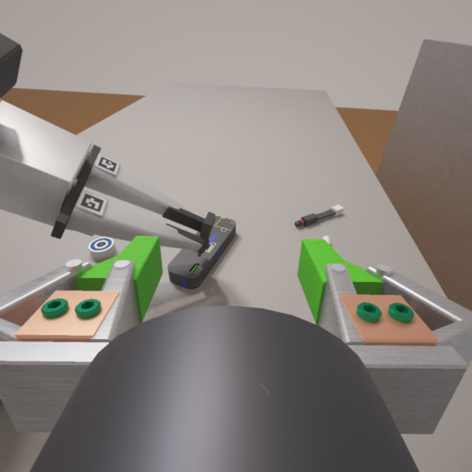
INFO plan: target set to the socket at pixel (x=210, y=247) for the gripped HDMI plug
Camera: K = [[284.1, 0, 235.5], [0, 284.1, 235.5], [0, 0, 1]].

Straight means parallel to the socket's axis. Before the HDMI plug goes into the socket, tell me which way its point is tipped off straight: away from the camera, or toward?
Away
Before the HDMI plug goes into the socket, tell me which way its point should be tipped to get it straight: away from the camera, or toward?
Toward
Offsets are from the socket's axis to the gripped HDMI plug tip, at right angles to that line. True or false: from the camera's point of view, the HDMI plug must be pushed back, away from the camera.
True
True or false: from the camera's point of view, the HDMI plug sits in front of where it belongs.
True
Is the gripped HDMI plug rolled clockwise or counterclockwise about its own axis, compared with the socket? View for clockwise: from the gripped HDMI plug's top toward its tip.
counterclockwise
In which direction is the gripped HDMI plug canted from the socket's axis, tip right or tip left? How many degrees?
left, 11°
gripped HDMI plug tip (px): [200, 250]
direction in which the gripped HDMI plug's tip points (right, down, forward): [-0.25, 0.57, 0.78]
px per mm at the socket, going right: 1.0
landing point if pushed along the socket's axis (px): [201, 258]
